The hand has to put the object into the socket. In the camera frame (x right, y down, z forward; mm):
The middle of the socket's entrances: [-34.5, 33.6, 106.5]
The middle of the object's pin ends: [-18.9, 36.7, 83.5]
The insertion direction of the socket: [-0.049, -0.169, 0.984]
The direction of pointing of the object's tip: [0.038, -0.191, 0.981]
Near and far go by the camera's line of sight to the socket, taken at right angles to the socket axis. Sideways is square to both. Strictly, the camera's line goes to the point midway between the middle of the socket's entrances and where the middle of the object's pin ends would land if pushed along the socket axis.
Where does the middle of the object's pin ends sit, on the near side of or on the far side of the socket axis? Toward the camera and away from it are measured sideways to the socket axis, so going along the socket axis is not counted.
Near side
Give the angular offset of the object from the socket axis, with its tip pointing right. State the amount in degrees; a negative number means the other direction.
4
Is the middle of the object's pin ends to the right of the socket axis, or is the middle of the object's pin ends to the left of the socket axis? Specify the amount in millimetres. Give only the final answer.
12.9 mm right
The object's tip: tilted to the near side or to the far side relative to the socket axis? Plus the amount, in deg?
3° to the near side
